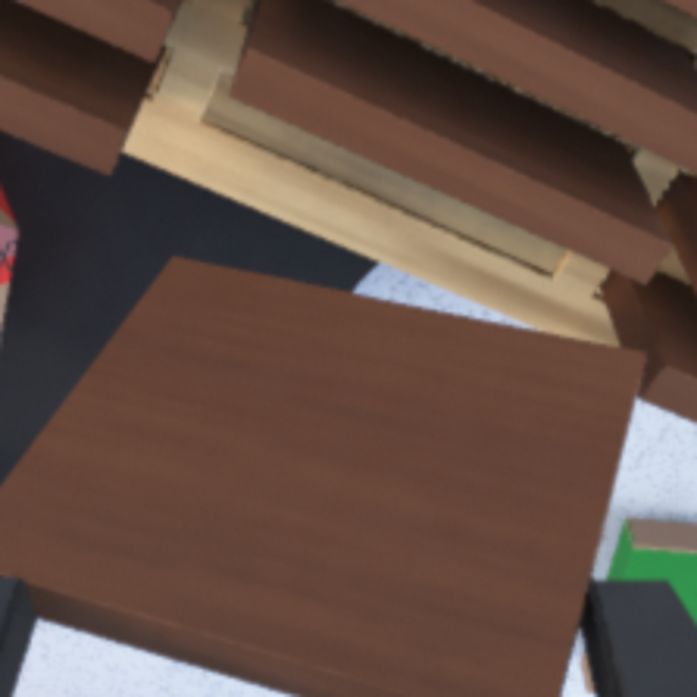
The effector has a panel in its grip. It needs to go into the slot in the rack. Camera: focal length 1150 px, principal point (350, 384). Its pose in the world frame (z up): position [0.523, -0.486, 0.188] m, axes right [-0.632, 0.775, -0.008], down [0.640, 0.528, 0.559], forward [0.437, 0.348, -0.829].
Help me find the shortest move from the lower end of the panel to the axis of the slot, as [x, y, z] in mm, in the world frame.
[-0.1, 1.2, 0.0]

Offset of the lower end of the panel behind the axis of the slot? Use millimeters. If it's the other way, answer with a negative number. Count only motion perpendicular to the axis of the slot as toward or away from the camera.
-0.8

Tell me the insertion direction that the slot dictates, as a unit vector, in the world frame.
[0.00, 0.00, -1.00]

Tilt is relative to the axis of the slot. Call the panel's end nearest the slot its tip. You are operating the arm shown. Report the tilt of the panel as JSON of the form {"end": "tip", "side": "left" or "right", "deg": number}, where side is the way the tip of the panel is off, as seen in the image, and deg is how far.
{"end": "tip", "side": "right", "deg": 20}

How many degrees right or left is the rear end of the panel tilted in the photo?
20° left.

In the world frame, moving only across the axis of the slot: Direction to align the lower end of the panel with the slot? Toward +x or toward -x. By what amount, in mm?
-x, 0.1 mm

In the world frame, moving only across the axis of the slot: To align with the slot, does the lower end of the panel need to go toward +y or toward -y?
+y

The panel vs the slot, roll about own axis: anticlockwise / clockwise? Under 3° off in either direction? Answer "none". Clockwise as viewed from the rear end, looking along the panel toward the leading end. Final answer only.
anticlockwise

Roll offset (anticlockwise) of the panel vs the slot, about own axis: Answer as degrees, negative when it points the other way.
25

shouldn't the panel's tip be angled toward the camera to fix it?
no

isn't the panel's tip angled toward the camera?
yes
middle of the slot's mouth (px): (395, 181)
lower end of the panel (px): (396, 321)
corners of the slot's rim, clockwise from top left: (220, 72), (580, 236), (553, 278), (199, 122)
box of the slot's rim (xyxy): [199, 72, 580, 278]
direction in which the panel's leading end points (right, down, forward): [0.34, -0.66, 0.67]
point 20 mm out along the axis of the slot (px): (399, 239)
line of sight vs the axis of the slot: 24°
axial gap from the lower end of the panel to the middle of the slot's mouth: 43.7 mm
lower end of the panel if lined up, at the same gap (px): (404, 326)
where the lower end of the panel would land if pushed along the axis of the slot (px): (389, 177)
